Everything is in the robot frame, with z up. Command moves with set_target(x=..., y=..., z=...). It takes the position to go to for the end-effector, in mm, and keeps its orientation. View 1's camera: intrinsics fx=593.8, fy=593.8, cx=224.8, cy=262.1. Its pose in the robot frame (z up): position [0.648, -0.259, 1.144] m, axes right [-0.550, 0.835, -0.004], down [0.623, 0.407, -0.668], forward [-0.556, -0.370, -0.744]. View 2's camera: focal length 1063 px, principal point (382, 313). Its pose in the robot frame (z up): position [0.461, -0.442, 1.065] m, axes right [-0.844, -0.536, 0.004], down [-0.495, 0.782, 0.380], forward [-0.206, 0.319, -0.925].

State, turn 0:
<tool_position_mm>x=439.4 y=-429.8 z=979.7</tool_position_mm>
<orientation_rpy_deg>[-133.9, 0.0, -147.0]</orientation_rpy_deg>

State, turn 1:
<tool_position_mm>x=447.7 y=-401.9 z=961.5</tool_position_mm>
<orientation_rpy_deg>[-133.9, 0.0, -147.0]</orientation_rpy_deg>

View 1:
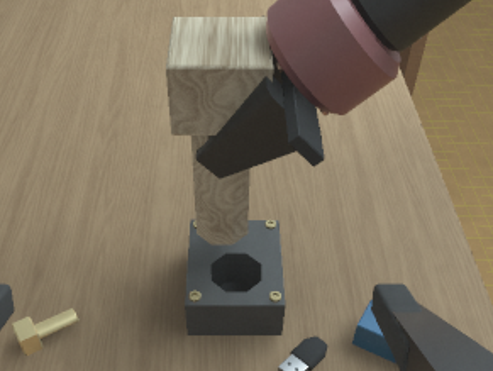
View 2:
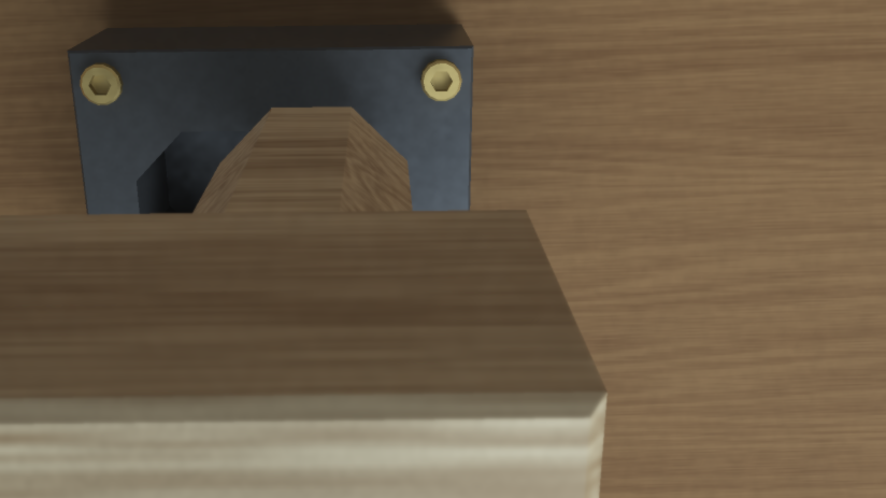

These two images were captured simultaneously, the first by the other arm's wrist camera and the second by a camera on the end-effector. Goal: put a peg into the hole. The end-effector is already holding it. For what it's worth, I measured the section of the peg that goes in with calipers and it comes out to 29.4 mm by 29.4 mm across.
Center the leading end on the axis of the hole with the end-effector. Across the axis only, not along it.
set_target(x=458.3, y=-385.3, z=961.5)
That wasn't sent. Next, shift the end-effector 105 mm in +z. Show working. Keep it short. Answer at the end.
Now at x=447.7 y=-401.9 z=961.5
Move by x=0.0 y=0.0 z=105.0
x: 447.7 + 0.0 = 447.7
y: -401.9 + 0.0 = -401.9
z: 961.5 + 105.0 = 1066.5
Answer: set_target(x=447.7, y=-401.9, z=1066.5)
